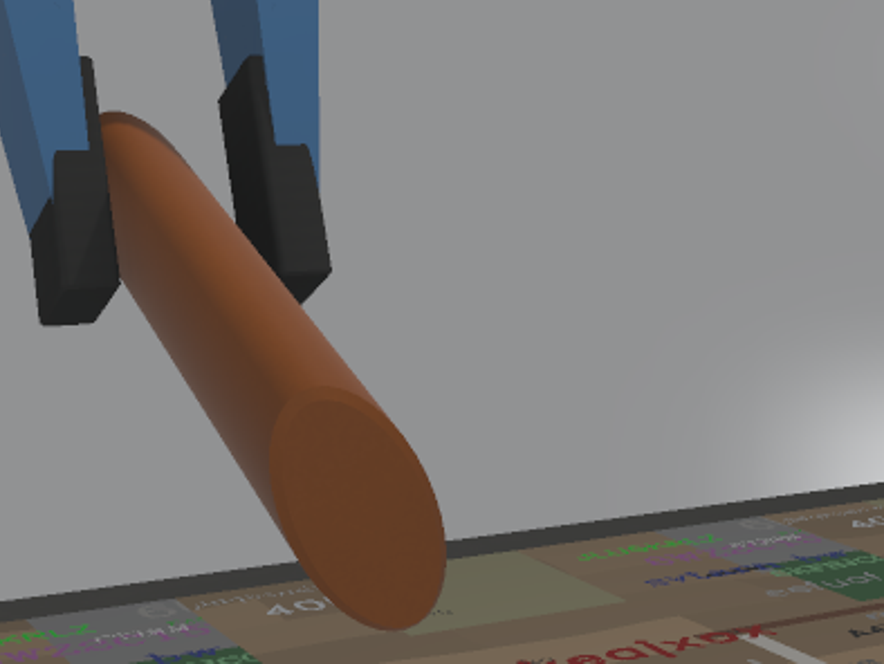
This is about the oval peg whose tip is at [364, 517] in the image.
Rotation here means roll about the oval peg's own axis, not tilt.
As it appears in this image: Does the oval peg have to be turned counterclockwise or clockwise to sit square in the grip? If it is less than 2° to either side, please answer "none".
clockwise
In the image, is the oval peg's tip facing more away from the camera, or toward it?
toward
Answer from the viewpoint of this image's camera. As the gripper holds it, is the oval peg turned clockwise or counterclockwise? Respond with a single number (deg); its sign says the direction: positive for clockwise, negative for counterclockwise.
-29
